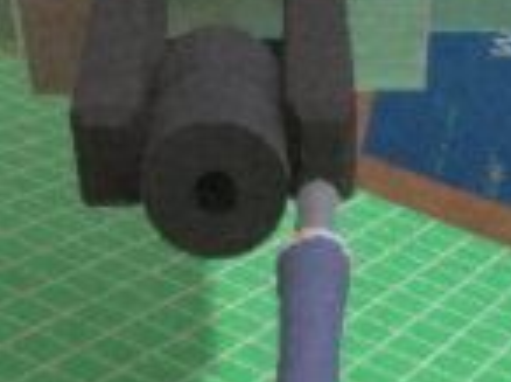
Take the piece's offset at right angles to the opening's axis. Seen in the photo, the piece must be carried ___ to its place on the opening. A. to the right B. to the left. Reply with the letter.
B

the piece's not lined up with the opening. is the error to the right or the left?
to the right

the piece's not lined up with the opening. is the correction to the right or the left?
to the left

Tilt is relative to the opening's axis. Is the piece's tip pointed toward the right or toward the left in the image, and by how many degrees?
Toward the right, 4°

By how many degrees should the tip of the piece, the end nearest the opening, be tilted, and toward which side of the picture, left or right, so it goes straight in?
4° to the left

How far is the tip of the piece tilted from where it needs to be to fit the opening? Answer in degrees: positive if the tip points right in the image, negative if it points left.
+4°

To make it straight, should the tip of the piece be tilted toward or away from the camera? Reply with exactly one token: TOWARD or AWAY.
AWAY

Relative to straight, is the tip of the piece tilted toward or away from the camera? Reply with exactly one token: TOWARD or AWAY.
TOWARD

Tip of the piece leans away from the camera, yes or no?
No
